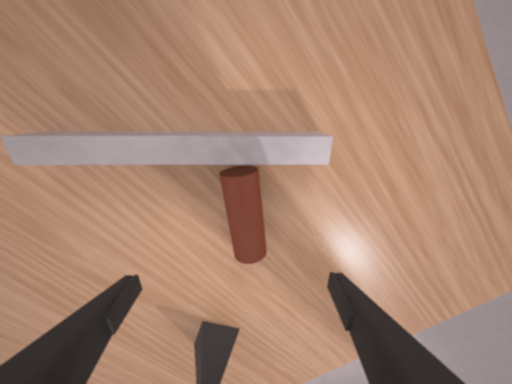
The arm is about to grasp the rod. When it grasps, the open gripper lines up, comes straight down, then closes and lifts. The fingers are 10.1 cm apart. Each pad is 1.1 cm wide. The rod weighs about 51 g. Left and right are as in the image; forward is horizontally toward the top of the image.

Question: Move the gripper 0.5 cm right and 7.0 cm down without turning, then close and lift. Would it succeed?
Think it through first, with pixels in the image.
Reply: Open fingertips: [189, 215] and [305, 215]
Their height above the table: 1.1 cm
Way in: clear.
The fingers overlap it by 2.0 cm from their tips.
Width at the pads: 3.1 cm
Once gripped, the pads press on it about 5° from head-on.
Weight: about 51 g
Center of mass: [245, 215], 0.3 cm horizontally from the middle of where it's gripped
The pads can hold that.
Answer: Yes.

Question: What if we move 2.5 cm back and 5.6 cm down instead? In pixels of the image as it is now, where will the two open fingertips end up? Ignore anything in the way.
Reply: [182, 250] and [300, 249]

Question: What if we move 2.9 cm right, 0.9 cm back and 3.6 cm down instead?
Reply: [210, 250] and [347, 248]

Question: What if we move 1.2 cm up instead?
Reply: [128, 301] and [336, 298]

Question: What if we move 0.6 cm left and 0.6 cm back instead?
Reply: [133, 290] and [315, 287]
